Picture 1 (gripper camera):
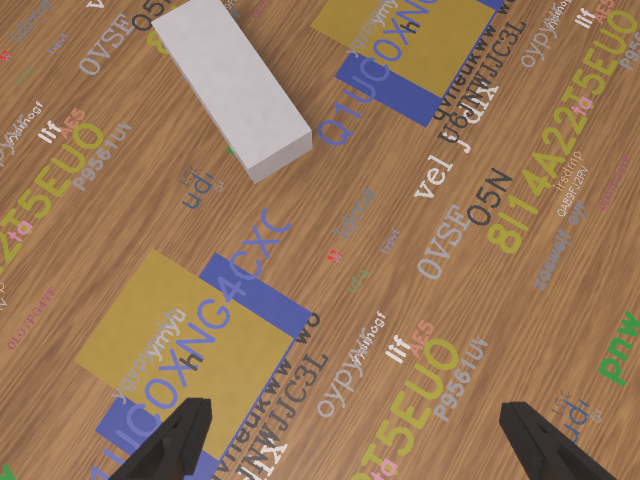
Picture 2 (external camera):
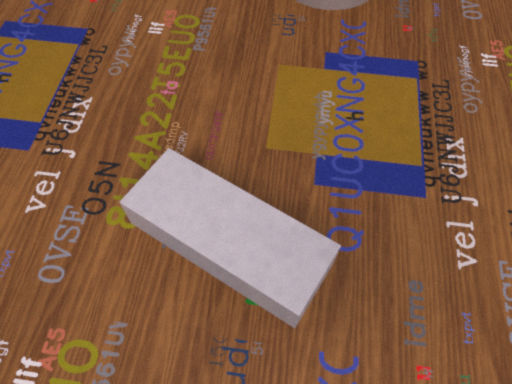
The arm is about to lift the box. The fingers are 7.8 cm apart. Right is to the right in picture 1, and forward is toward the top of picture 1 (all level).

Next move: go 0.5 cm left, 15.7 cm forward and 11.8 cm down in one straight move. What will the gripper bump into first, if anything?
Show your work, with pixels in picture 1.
Path of the gripper's tip: [355, 409] to [327, 103]
Height above the table: 12.5 cm to 0.7 cm
After 16.4 cm, a finger hits the box at [256, 133].
Answer: The box
